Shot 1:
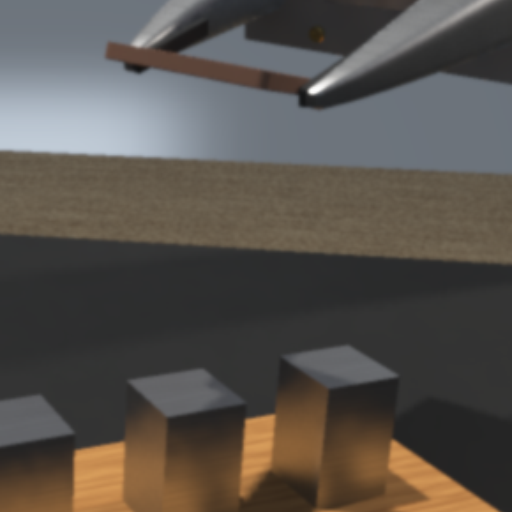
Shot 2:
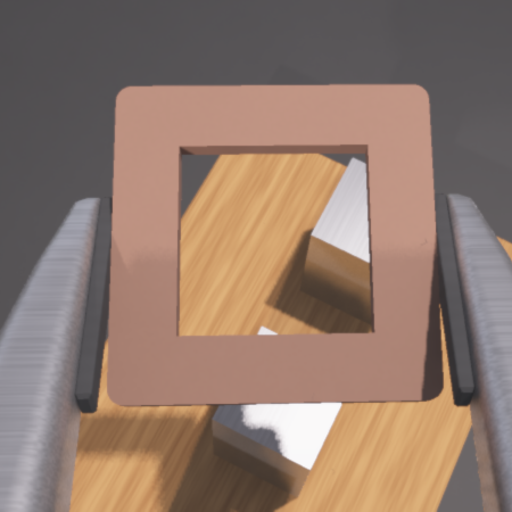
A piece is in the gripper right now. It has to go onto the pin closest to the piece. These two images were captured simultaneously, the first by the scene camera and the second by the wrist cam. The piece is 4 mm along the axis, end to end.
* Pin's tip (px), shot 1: (185,391)
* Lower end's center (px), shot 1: (227,80)
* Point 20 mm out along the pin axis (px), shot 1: (189,323)
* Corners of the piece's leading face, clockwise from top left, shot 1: (100,57), (198,73), (350,103), (263,90)
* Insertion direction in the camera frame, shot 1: [-0.01, 0.95, 0.32]
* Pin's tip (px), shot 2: (285,395)
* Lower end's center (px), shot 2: (274,243)
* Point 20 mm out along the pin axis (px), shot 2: (291,370)
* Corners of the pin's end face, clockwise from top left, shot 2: (261,326), (356,373), (310,469), (212,419)
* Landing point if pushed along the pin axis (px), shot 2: (255,397)
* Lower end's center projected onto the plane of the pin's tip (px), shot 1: (206,398)
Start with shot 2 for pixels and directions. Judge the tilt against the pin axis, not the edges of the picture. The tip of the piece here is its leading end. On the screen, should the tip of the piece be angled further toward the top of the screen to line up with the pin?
No
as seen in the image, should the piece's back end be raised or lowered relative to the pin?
it should be raised.
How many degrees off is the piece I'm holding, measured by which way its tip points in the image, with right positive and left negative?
3°
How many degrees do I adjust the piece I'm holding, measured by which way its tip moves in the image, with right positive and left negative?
-3°
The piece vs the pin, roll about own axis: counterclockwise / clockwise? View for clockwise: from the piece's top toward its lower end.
Counterclockwise
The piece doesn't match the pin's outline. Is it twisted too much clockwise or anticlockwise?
anticlockwise
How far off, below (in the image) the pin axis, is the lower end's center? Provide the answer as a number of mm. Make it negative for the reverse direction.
+0.5
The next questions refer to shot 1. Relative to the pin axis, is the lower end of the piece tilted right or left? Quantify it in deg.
Left, 9°
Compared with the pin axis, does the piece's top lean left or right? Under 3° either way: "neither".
Right
